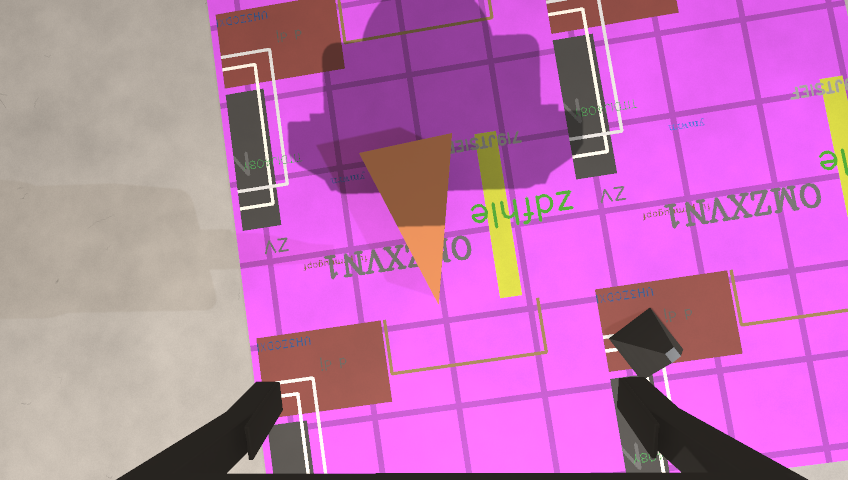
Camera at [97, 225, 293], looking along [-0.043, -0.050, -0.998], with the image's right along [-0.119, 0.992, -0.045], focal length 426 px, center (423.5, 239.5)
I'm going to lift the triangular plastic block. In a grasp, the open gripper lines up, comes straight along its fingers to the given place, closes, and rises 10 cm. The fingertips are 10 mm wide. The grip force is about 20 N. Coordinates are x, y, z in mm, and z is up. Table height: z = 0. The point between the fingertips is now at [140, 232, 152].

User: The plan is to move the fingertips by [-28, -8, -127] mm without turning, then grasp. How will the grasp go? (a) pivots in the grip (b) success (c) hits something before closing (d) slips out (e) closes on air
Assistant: b

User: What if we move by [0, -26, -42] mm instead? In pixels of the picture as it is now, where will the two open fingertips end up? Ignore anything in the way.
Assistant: [259, 356] and [513, 353]
